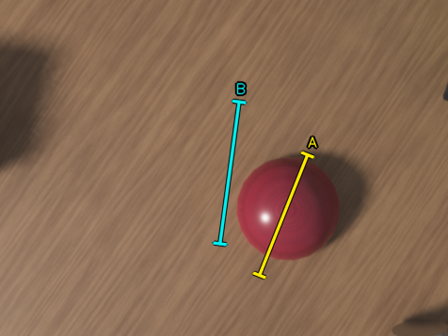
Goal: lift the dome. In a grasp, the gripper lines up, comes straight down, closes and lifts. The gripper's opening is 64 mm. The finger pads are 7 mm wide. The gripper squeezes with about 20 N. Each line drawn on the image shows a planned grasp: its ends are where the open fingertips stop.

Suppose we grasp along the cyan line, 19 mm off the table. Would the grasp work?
No
